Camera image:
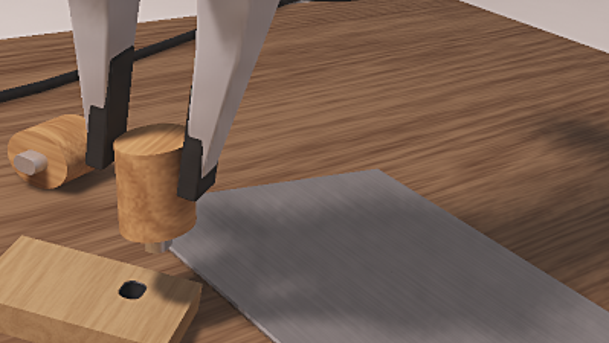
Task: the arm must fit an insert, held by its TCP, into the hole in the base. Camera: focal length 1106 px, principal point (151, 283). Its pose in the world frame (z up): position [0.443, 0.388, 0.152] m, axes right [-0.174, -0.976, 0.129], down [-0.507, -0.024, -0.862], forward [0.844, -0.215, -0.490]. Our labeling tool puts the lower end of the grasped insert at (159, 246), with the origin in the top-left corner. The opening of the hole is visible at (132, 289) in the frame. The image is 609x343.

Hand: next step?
Swing the insert's back end 10 degrees right and 3 degrees to the near side, pivoting on its leading end. Turn it 7 degrees counterclockwise, as seen from its back end. Move the insert 5 mm left and 1 mm to the far side. Then guide it straight in.

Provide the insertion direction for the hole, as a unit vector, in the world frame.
[0.00, 0.00, -1.00]

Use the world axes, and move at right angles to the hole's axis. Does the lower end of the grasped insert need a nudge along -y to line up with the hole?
no

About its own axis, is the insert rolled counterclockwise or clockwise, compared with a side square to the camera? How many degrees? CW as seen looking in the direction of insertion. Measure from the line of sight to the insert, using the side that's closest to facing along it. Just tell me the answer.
clockwise, 25 degrees

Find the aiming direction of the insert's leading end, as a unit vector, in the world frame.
[-0.09, -0.16, -0.98]

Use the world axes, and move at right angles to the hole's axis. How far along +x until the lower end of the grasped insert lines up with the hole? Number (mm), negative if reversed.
3

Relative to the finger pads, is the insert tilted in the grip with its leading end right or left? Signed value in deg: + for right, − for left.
11

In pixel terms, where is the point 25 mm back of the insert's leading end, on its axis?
(154, 153)

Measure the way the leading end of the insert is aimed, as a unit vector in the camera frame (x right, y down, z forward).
[0.05, 0.90, 0.44]

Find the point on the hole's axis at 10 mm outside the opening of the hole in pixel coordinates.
(137, 256)

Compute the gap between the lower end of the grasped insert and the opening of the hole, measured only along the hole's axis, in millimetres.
14 mm

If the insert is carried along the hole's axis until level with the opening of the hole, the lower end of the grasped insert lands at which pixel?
(151, 295)

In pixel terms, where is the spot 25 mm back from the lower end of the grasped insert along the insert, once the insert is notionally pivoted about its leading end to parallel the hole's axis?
(172, 155)
